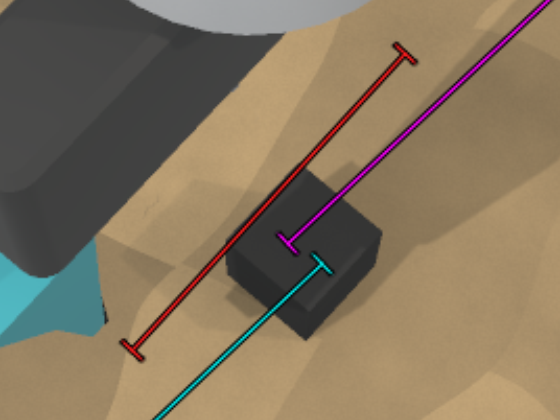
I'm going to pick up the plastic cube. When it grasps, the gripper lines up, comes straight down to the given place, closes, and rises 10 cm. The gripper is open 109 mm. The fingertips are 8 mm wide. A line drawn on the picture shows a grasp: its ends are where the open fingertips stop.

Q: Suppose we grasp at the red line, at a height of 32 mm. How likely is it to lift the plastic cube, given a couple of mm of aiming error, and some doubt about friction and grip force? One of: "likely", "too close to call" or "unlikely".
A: unlikely
